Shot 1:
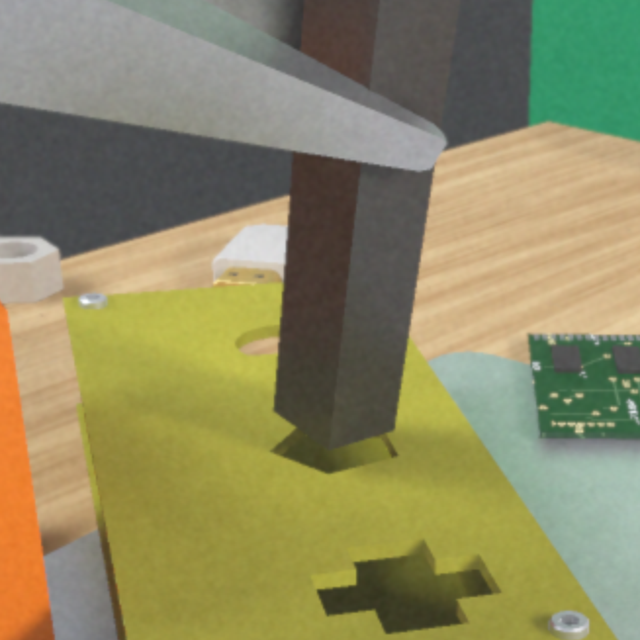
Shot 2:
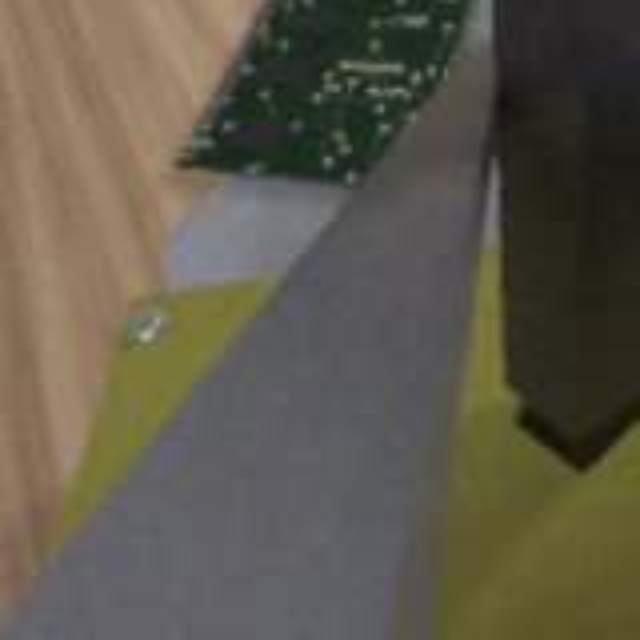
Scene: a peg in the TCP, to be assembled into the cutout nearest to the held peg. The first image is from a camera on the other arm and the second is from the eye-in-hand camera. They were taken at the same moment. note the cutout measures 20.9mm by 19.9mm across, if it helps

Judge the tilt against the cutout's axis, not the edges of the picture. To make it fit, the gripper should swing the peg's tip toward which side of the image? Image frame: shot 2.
Right

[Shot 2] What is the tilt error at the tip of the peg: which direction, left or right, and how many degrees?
Left, 18.7°

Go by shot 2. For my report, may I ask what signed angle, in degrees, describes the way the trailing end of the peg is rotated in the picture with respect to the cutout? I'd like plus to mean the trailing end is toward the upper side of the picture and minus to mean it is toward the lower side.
+2.5°

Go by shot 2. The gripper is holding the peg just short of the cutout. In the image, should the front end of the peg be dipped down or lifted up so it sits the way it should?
up

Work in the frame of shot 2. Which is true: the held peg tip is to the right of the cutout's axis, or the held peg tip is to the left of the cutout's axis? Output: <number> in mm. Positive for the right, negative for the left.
1.0

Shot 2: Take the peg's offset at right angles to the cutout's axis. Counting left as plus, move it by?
1.0 mm
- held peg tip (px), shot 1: (336, 410)
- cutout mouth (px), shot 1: (336, 445)
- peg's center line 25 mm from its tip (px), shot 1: (350, 283)
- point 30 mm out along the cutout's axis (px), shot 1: (330, 266)
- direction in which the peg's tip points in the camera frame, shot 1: [-0.18, 0.66, 0.73]
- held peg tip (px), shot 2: (576, 364)
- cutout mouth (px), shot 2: (584, 387)
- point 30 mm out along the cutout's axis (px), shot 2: (512, 278)
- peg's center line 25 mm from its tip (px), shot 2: (579, 257)
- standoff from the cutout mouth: 6.6 mm
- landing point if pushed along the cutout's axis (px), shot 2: (590, 386)
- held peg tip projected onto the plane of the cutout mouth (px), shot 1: (337, 447)

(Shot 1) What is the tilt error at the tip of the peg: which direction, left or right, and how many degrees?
Left, 6.3°

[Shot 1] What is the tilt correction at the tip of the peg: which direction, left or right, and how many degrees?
Right, 6.3°
